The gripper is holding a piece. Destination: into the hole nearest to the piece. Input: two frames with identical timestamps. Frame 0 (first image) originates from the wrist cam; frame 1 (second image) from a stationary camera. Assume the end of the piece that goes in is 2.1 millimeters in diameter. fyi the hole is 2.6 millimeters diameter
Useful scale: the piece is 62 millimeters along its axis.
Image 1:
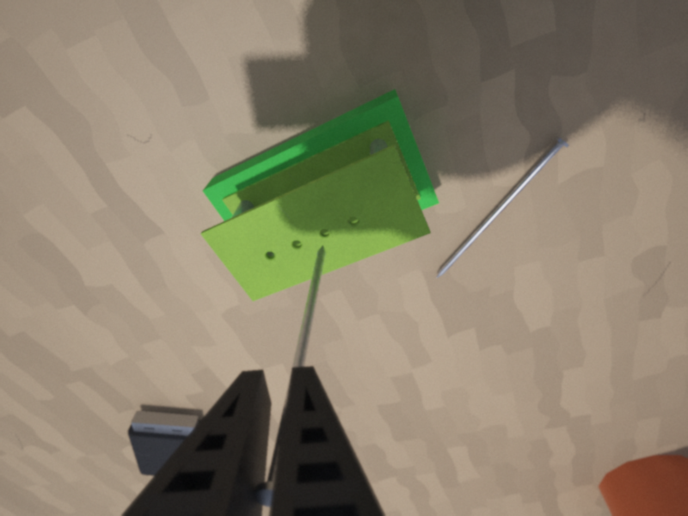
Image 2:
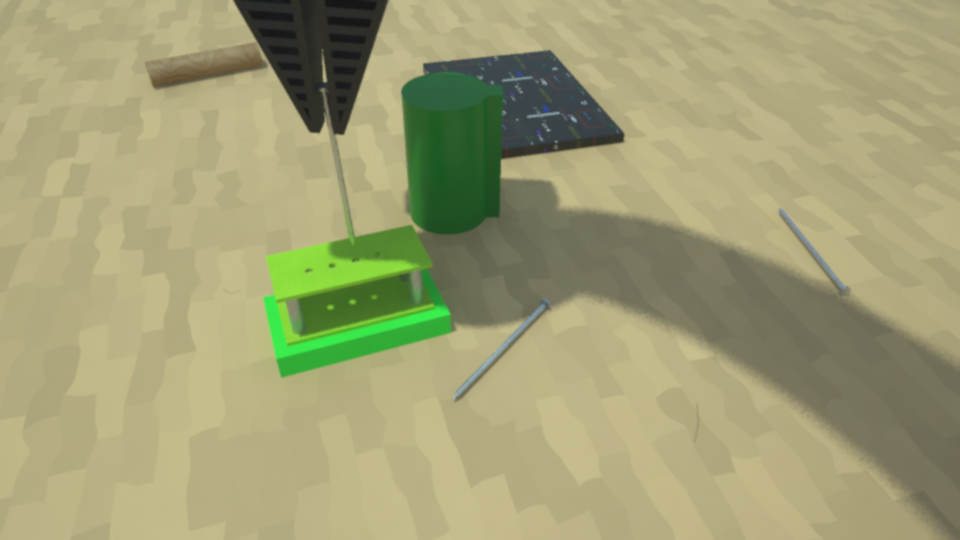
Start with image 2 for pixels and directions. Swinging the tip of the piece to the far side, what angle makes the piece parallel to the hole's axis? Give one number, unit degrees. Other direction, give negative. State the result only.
+1
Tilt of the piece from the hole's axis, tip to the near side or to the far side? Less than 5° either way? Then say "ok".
ok
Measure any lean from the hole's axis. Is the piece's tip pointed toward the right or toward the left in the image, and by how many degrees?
Toward the right, 2°
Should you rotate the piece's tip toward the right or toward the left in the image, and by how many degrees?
Toward the left, 2°
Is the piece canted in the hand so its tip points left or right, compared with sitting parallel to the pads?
right
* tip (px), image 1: [322, 245]
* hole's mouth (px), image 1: [324, 233]
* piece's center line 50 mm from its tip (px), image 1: [288, 415]
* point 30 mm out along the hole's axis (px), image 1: [315, 305]
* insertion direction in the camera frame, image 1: [0.02, -0.56, 0.83]
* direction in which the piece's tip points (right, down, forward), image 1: [0.06, -0.56, 0.83]
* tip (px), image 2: [353, 246]
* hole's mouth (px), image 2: [355, 259]
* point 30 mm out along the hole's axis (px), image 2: [345, 191]
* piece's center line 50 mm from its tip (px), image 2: [329, 121]
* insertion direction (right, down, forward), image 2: [0.00, 0.77, 0.64]
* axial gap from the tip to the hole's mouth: 0.006 m
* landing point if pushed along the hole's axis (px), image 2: [355, 259]
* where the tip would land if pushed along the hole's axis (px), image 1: [324, 233]
